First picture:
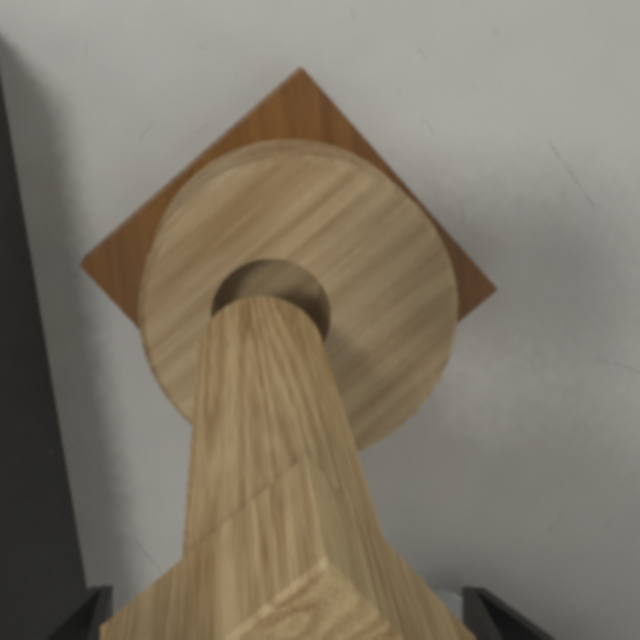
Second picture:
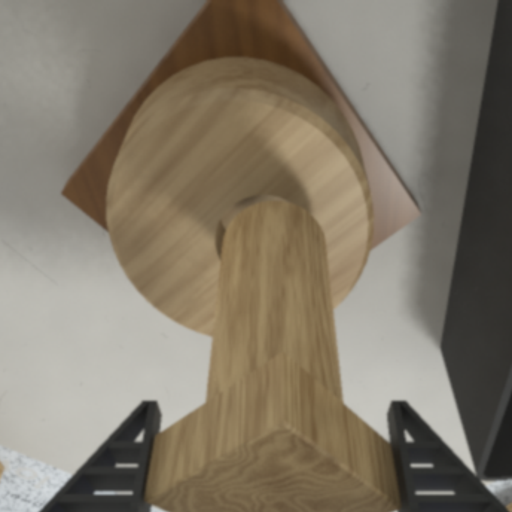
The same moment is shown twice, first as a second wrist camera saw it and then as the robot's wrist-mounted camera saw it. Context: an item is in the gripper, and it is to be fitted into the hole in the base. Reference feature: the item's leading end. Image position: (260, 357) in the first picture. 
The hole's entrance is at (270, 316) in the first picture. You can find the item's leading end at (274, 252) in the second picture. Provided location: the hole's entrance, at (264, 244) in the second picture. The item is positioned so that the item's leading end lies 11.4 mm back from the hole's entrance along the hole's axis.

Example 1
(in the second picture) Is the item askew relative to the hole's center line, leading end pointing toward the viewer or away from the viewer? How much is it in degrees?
0°

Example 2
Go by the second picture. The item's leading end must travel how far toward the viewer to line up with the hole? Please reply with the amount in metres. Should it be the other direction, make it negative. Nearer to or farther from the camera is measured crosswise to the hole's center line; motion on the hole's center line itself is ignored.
-0.0045

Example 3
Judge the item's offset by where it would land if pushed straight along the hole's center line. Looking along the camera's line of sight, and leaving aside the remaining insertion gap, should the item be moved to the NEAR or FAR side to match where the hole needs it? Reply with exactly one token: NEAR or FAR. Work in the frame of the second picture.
FAR
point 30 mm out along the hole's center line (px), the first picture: (281, 383)
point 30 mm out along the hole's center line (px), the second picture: (263, 305)
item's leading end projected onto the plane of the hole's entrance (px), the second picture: (274, 230)
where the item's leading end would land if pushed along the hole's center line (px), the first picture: (258, 333)

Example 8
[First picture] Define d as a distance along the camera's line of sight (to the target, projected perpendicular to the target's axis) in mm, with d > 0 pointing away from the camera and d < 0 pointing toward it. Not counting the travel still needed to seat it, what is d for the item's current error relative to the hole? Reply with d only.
4.0

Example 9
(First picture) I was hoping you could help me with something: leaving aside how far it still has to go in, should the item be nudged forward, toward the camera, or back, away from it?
forward
